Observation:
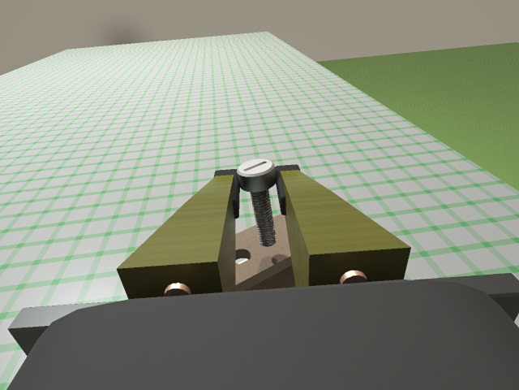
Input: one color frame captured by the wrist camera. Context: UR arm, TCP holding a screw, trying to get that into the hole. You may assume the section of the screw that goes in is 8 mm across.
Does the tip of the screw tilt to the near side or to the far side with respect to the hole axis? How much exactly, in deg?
4 deg to the near side

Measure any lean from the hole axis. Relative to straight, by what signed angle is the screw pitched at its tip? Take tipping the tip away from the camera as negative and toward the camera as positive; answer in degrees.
+4°

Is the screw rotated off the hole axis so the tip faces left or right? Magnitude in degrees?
5 deg right

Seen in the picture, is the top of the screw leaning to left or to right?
left

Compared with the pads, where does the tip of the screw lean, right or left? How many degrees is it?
5 deg right

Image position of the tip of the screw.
(268, 241)

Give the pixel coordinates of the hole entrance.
(240, 256)

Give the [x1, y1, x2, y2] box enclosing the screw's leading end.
[259, 236, 276, 247]

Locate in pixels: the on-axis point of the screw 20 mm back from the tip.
(261, 204)

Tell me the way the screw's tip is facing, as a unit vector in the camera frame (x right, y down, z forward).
[0.15, 0.87, 0.47]

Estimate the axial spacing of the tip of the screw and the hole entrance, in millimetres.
7.6

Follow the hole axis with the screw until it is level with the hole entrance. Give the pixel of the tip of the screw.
(268, 254)

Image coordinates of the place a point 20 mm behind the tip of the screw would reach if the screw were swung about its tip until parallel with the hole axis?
(265, 205)
